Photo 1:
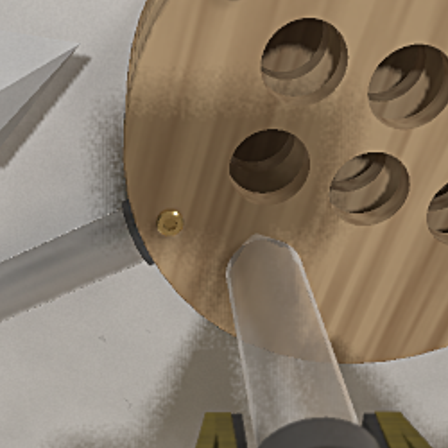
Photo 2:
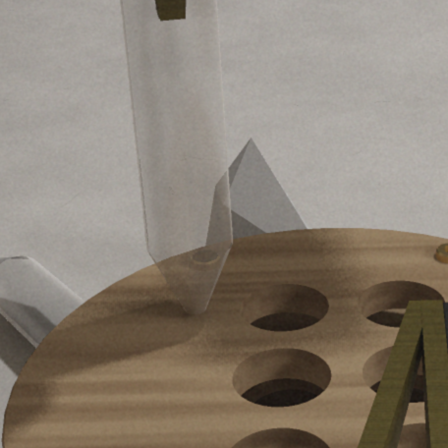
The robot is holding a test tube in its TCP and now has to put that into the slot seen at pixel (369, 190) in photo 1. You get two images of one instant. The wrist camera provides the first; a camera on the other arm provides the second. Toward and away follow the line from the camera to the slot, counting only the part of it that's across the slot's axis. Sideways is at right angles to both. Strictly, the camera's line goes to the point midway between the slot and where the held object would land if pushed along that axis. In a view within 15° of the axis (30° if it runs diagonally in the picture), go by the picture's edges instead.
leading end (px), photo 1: [256, 242]
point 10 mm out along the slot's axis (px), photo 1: [380, 209]
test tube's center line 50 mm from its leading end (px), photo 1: [290, 373]
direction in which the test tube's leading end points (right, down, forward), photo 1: [0.02, -0.53, 0.84]
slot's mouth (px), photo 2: [281, 376]
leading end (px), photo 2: [195, 308]
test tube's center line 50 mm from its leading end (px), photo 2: [173, 60]
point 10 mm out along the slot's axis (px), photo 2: [279, 328]
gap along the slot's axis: 1.5 mm
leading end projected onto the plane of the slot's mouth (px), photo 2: [196, 315]
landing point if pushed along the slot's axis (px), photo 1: [255, 239]
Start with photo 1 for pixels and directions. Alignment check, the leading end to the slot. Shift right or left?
right
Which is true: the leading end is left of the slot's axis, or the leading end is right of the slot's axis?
left
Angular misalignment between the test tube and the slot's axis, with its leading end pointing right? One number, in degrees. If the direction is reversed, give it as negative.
0.0
